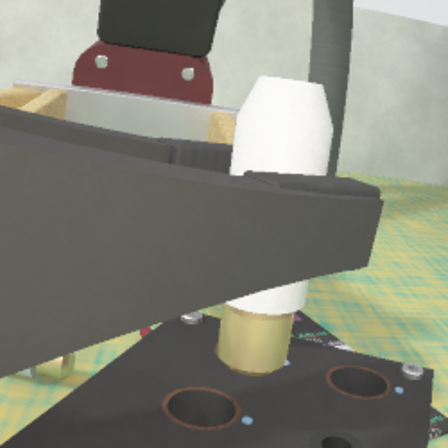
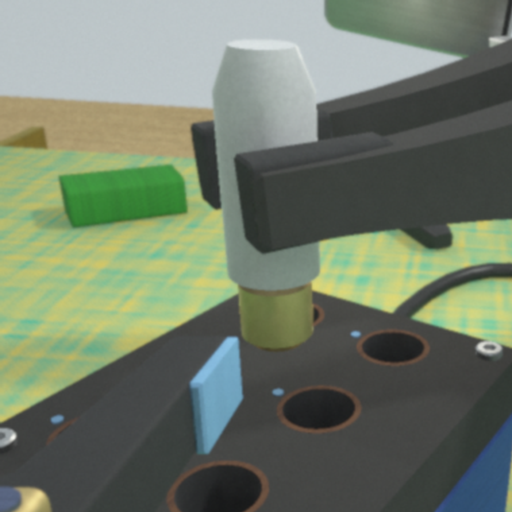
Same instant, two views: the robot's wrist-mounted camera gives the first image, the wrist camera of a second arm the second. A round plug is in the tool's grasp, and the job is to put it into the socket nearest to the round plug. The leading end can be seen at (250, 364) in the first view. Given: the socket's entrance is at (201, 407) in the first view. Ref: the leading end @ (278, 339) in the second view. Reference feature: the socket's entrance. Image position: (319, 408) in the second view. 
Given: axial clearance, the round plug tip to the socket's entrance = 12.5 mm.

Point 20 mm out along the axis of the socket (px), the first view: (211, 317)
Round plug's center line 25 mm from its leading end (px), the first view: (268, 236)
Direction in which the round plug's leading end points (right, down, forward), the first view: [-0.14, 0.96, 0.23]
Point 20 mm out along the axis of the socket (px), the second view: (316, 314)
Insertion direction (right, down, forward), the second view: [-0.05, 0.88, 0.47]
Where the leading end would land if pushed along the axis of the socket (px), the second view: (281, 396)
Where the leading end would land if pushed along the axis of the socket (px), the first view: (242, 418)
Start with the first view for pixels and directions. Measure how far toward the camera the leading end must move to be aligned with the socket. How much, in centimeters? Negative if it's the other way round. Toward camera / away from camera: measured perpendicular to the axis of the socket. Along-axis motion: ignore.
-0.21
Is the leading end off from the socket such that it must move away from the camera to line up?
Yes
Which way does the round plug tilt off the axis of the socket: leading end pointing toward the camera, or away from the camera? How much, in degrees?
0.1° away
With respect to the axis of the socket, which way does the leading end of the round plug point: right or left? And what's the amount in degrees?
0.1° left
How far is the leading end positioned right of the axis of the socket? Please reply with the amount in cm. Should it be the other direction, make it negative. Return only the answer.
+0.82
